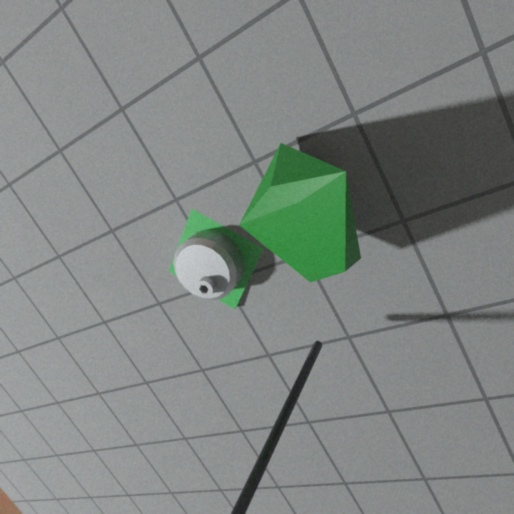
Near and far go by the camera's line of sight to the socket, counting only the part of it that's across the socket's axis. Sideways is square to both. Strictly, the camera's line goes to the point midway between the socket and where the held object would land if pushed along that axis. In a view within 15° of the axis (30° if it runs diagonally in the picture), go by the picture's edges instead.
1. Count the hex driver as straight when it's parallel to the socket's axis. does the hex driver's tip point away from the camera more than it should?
no
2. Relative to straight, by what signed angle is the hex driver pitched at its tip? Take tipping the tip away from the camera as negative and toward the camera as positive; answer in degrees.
+2°
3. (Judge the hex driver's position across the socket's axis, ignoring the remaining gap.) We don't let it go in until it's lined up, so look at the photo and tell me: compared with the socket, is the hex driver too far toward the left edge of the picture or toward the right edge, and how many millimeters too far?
Toward the right edge, 44 mm
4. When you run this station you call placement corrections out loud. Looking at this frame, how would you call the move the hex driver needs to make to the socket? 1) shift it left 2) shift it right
1
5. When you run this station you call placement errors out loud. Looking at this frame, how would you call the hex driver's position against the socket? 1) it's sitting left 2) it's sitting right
2
